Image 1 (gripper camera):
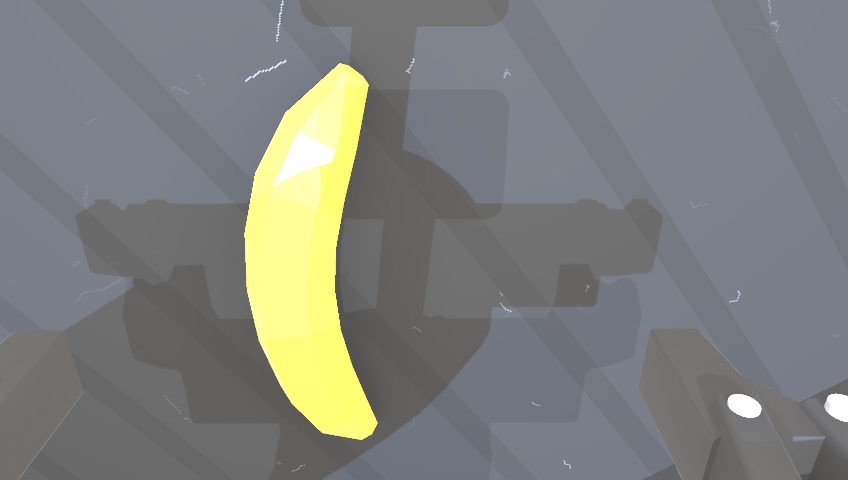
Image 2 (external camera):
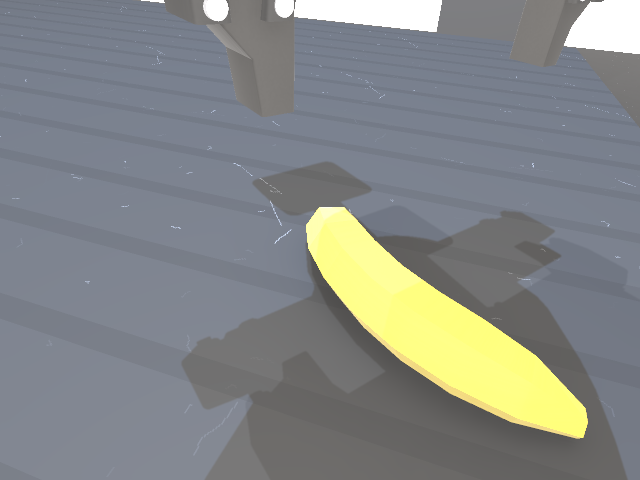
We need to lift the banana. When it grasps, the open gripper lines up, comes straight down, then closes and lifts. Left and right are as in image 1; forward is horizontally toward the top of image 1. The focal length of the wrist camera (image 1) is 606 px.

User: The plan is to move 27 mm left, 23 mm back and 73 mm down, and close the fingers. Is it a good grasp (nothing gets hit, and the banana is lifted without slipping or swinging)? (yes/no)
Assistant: yes
